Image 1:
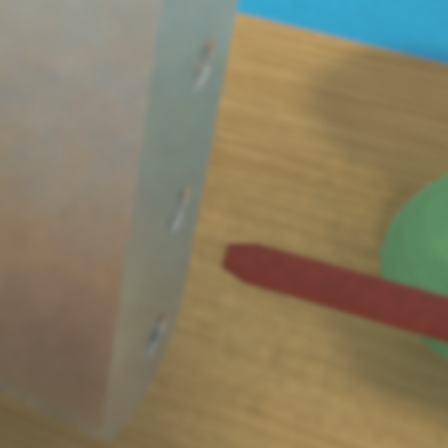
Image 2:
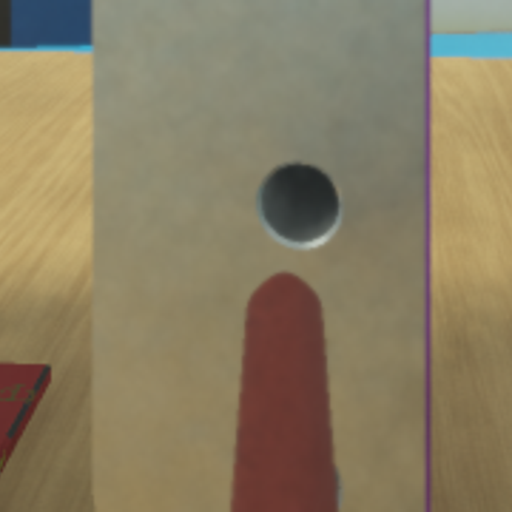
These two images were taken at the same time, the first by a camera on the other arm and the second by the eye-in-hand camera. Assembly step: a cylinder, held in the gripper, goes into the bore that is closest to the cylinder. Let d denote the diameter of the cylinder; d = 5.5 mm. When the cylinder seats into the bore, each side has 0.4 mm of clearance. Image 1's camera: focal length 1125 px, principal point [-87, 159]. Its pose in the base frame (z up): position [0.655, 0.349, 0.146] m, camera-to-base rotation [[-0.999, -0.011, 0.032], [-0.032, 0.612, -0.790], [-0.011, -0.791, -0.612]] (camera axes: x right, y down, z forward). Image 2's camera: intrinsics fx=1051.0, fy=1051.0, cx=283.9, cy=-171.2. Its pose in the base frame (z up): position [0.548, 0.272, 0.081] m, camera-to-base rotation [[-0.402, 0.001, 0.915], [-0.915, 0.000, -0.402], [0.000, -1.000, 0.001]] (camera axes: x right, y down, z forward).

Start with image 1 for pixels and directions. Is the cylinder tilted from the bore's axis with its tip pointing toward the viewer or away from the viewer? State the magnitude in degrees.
Toward, 6°
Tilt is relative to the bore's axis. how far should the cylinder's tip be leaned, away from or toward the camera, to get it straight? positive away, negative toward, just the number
+6°
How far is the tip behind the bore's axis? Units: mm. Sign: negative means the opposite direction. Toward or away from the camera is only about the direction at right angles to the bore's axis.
2
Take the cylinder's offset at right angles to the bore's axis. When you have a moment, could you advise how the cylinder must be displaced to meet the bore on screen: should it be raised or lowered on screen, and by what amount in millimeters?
Raised, 3 mm
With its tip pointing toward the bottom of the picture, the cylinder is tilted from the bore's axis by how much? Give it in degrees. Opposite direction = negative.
5
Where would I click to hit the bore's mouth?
[177, 211]
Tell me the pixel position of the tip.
[224, 255]
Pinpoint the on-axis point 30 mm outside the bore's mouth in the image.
[416, 299]
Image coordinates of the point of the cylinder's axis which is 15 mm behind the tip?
[345, 290]
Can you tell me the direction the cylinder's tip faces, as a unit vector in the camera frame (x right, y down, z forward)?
[-0.90, -0.26, 0.35]
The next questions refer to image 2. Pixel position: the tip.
[284, 294]
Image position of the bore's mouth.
[299, 204]
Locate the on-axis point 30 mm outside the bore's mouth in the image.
[232, 407]
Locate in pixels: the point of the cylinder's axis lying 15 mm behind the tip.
[284, 405]
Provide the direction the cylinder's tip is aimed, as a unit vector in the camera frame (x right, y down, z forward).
[0.00, 0.00, 1.00]
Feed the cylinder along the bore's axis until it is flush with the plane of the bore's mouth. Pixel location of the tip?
[296, 255]
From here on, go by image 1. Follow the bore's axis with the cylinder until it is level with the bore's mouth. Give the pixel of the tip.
[172, 235]
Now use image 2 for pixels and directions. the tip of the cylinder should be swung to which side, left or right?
right
